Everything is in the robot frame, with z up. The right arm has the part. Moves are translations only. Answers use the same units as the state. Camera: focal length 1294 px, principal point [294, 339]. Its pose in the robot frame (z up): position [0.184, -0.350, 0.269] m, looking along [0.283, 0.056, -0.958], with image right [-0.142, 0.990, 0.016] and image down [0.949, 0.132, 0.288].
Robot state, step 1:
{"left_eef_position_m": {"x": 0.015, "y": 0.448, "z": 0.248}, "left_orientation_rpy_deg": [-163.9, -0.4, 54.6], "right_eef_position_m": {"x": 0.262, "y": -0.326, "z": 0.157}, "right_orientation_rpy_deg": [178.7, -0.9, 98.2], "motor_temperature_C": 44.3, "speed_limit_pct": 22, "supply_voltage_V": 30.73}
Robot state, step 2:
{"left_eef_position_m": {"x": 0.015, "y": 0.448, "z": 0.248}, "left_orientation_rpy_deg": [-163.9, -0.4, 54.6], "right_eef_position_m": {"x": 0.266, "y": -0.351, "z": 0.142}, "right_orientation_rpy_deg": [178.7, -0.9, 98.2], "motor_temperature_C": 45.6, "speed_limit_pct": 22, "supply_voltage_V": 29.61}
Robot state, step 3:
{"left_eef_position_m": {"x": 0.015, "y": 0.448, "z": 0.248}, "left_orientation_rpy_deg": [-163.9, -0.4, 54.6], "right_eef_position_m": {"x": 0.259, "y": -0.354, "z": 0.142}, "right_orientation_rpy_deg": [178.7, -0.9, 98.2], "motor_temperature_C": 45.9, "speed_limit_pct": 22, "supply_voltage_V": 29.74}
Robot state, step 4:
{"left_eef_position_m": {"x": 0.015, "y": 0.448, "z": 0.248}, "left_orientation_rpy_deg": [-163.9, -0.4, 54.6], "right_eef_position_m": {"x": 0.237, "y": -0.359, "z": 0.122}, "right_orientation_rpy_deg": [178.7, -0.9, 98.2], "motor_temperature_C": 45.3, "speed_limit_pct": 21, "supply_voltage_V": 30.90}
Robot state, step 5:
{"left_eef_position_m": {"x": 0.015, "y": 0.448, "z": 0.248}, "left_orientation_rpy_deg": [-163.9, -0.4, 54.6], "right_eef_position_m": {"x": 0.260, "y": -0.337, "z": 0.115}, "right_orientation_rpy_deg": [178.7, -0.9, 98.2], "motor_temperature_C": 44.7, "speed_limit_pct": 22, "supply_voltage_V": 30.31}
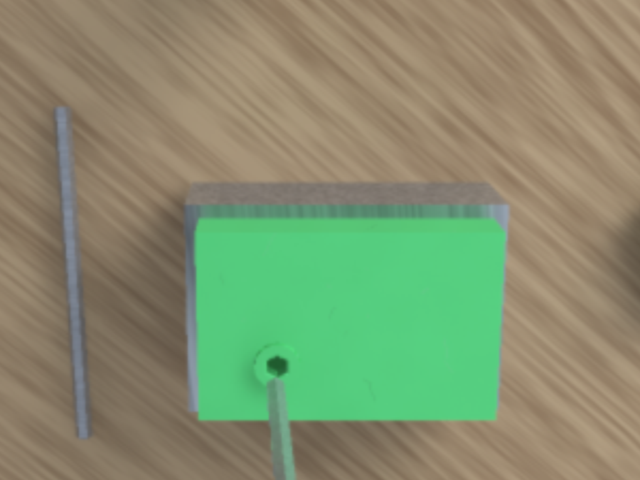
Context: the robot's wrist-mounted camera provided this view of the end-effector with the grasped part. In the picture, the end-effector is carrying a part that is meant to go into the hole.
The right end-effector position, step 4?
{"x": 0.237, "y": -0.359, "z": 0.122}
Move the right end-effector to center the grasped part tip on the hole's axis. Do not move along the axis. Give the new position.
{"x": 0.259, "y": -0.337, "z": 0.115}
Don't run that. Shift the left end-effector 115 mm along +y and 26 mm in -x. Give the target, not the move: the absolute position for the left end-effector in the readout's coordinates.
{"x": -0.011, "y": 0.563, "z": 0.248}
